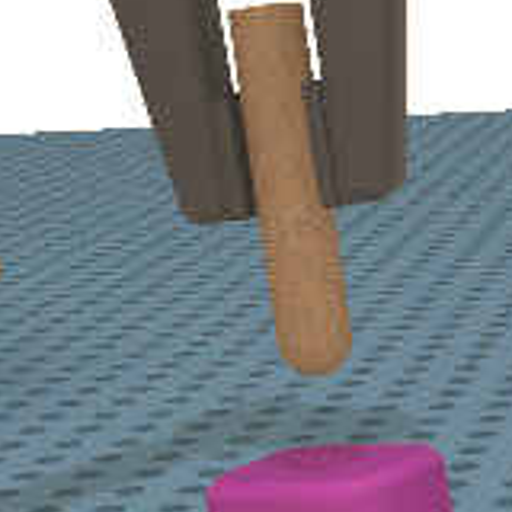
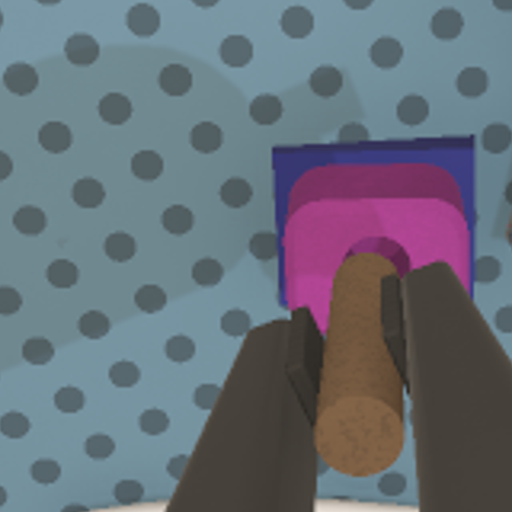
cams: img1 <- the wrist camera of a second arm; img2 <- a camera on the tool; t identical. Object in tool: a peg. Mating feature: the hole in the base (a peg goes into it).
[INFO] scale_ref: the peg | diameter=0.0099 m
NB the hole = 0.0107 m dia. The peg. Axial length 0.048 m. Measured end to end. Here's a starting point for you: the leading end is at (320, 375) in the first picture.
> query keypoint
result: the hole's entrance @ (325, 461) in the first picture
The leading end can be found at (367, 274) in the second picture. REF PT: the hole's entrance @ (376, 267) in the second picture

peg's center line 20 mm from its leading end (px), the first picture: (297, 224)
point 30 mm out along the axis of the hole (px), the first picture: (287, 235)
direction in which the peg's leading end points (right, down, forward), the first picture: [0.14, 0.98, 0.13]
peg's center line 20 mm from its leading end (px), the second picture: (364, 330)
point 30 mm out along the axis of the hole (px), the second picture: (379, 361)
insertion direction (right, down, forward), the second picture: [0.00, -0.36, 0.93]
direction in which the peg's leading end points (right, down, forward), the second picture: [0.02, -0.31, 0.95]
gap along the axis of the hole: 10.8 mm
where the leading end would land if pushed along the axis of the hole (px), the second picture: (367, 245)
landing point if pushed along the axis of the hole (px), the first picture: (333, 454)

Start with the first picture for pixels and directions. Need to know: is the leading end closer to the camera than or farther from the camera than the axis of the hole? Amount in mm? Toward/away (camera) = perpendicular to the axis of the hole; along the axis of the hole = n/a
3.9 mm farther

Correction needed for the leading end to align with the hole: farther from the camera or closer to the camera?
closer

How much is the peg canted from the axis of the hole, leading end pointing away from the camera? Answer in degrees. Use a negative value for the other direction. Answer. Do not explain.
-3.4
